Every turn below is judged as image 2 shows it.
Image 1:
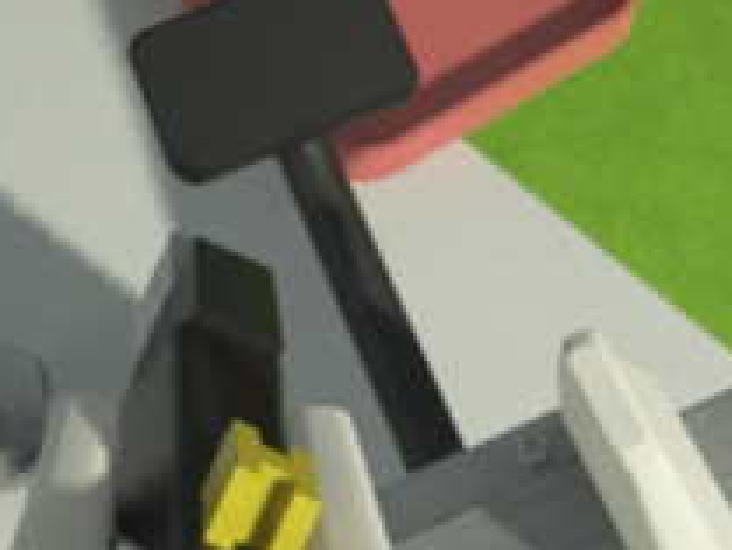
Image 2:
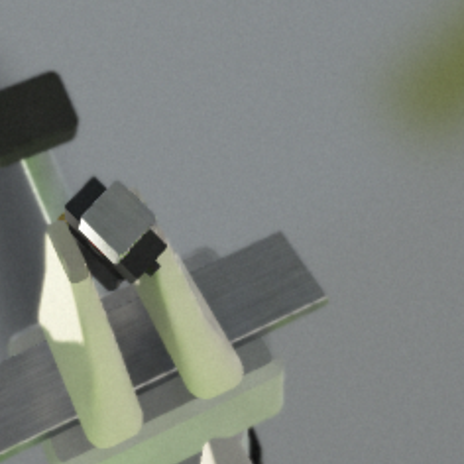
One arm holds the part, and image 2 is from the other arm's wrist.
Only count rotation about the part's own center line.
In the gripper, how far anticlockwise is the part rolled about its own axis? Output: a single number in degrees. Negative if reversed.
21
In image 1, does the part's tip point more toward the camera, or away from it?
Away
